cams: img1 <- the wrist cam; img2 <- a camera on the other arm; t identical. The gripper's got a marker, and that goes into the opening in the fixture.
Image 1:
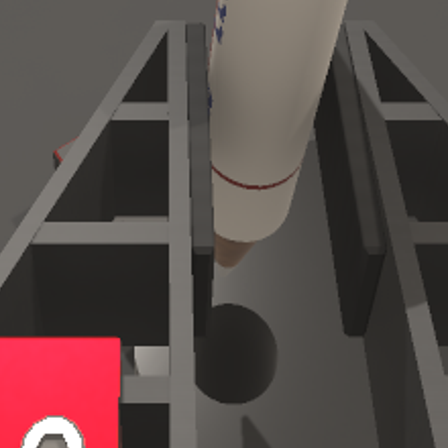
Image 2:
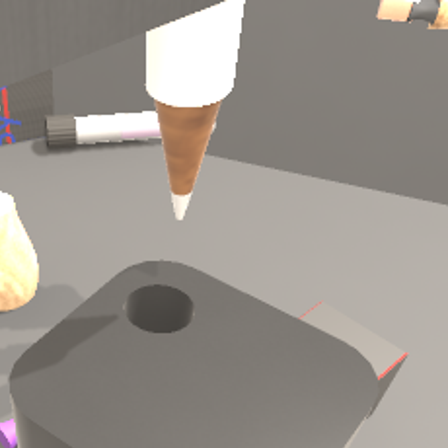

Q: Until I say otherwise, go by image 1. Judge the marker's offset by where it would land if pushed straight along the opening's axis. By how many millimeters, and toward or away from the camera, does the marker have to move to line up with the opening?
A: 2 mm toward the camera.

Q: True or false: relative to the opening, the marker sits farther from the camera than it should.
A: True

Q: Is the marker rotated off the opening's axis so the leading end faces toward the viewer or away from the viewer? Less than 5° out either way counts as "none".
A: none

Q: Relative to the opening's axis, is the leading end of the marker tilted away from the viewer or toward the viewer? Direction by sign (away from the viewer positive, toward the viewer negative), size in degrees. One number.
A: 4
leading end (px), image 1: (223, 272)
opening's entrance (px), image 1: (230, 352)
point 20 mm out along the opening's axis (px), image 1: (236, 284)
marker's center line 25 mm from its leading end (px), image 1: (241, 185)
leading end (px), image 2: (179, 217)
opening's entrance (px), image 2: (159, 308)
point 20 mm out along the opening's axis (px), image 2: (170, 221)
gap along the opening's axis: 19 mm
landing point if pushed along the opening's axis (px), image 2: (167, 301)
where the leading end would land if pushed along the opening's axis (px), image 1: (219, 338)
